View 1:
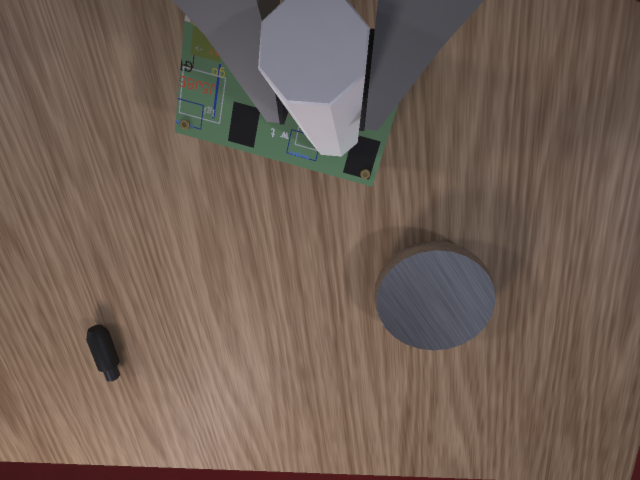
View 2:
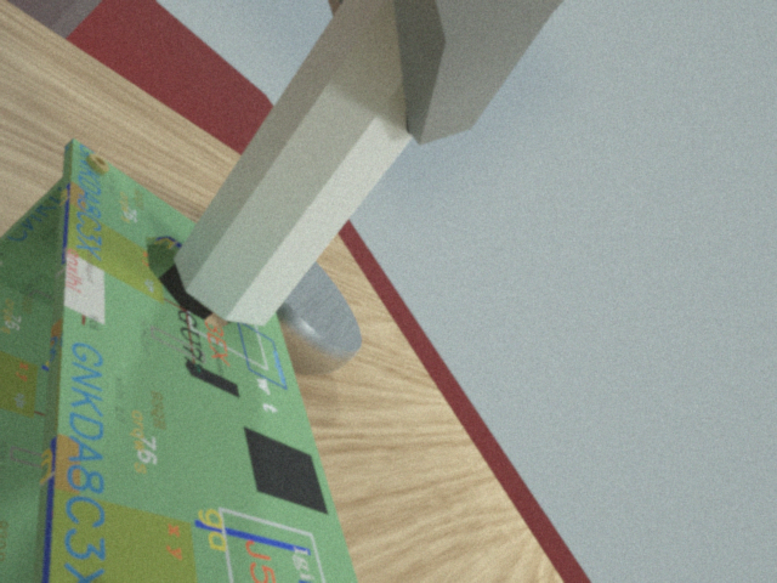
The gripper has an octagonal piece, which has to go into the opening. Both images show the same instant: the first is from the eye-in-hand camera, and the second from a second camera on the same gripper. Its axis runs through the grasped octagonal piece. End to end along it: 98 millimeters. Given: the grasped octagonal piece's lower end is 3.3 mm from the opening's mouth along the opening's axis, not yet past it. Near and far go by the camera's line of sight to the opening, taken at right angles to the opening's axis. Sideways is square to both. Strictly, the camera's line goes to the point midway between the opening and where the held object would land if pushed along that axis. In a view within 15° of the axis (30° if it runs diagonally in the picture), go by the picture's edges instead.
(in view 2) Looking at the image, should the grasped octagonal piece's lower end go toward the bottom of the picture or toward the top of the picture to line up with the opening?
up

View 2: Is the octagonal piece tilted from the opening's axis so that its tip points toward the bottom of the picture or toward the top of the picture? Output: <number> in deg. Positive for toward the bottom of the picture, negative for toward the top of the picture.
12

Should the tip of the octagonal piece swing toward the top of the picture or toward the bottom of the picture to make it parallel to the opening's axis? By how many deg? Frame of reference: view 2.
up, 12°

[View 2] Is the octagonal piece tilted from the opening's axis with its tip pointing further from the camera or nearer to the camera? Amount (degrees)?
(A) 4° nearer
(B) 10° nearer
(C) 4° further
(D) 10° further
D

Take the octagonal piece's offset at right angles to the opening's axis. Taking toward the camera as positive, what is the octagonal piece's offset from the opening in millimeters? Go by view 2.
-4.1 mm

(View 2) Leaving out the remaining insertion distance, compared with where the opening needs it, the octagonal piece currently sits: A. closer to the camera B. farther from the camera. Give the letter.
B

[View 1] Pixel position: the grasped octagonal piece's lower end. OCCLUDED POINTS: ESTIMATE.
[333, 130]

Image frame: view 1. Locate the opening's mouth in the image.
[337, 115]

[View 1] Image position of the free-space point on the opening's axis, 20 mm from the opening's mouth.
[333, 117]

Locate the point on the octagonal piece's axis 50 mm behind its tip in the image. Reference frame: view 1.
[326, 103]

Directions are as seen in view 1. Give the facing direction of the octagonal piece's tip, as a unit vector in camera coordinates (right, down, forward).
[0.08, -0.11, 0.99]

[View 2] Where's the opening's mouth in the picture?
[193, 280]

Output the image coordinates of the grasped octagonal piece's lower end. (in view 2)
[227, 285]

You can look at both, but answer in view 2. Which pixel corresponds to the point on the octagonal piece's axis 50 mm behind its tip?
[355, 108]

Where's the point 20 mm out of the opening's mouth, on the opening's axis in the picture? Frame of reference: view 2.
[258, 223]

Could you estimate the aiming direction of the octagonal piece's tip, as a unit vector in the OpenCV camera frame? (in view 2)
[-0.61, 0.69, 0.39]

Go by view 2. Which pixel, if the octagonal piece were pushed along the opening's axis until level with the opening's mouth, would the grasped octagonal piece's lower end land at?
[216, 294]

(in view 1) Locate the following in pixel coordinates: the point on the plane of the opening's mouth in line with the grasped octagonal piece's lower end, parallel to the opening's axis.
[334, 129]
